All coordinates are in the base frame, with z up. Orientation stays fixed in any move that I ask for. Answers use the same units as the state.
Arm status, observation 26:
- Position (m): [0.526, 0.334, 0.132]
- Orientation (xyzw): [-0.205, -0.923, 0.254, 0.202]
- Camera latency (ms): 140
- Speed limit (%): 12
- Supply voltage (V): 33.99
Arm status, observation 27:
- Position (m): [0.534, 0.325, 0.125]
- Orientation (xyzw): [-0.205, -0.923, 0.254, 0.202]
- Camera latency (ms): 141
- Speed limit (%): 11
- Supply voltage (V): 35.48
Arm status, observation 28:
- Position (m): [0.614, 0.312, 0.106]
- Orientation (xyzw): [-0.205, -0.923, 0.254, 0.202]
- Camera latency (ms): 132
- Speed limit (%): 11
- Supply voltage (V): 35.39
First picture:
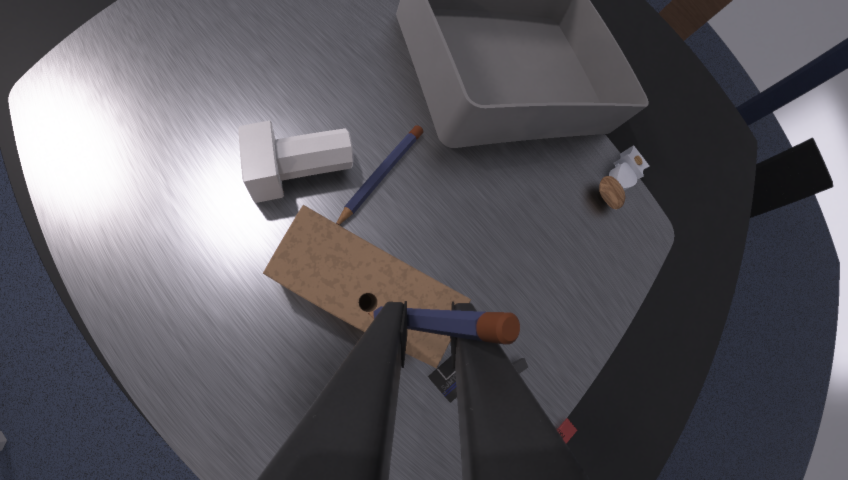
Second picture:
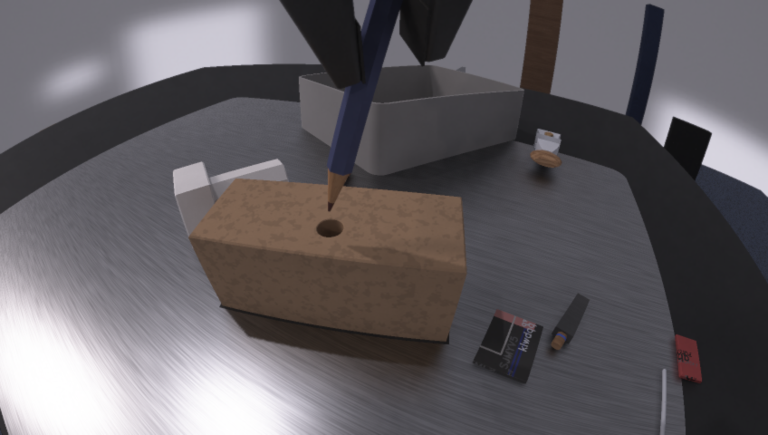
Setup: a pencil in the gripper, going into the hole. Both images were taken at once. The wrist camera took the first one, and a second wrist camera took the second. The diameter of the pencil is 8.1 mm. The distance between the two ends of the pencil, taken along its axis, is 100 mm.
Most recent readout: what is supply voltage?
35.39 V
